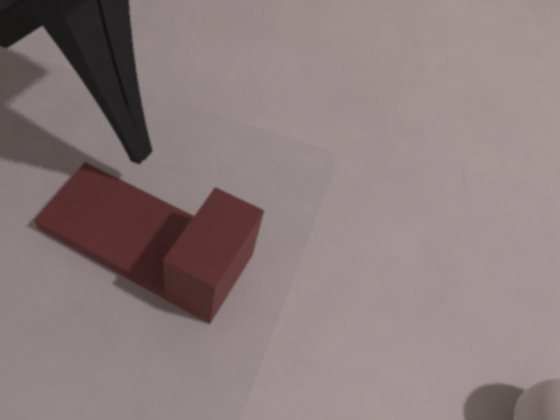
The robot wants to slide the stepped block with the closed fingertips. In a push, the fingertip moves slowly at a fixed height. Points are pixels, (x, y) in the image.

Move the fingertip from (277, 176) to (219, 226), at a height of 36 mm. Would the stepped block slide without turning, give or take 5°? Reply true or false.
false
